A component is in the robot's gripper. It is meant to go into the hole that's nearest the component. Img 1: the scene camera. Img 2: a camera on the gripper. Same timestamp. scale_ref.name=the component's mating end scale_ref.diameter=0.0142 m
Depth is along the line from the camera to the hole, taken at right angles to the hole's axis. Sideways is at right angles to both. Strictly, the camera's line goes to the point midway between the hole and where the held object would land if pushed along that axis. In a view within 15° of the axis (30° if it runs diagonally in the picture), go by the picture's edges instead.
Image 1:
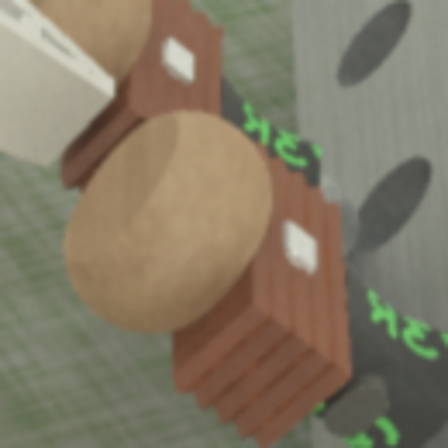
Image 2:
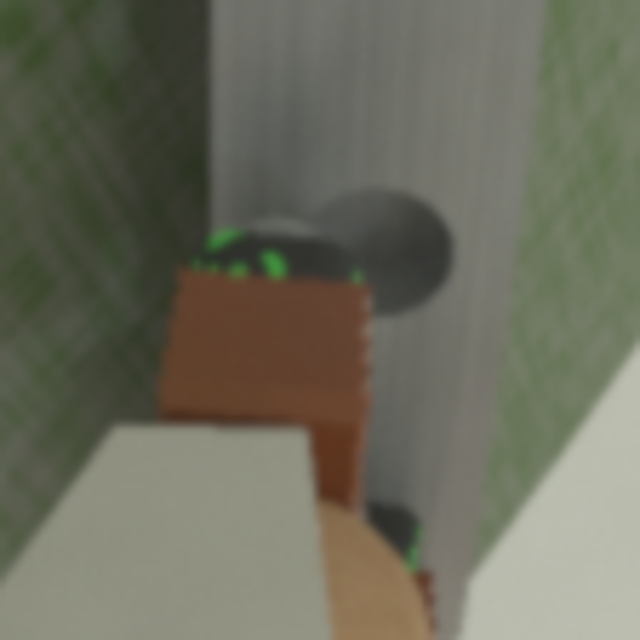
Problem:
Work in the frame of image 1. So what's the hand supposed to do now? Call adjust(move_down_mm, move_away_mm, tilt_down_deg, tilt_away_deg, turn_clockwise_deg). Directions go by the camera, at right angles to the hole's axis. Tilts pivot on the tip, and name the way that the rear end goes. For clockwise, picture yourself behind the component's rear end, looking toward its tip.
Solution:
adjust(-9.2, -3.5, 0, 0, 0)

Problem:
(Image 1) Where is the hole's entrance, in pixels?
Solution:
[389, 205]

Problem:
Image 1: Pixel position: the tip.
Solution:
[332, 247]

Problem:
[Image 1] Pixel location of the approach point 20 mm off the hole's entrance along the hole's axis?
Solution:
[284, 123]

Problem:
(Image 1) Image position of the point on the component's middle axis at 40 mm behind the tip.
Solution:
[118, 82]

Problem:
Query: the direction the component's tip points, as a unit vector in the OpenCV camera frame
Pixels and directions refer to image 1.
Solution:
[0.78, 0.49, 0.38]

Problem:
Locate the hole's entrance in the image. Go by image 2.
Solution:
[376, 254]

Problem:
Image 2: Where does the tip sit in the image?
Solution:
[278, 261]

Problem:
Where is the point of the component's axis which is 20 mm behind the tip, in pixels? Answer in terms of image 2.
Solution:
[267, 389]

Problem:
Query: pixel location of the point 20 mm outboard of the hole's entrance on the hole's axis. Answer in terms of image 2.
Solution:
[377, 381]

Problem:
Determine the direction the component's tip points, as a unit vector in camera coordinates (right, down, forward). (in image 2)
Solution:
[0.02, -0.42, 0.91]

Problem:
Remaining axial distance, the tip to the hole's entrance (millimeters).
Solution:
1.3 mm

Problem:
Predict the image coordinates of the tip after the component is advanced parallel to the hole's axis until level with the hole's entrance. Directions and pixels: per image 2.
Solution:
[279, 254]

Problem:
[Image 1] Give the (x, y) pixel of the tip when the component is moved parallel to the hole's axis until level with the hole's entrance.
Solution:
[339, 252]
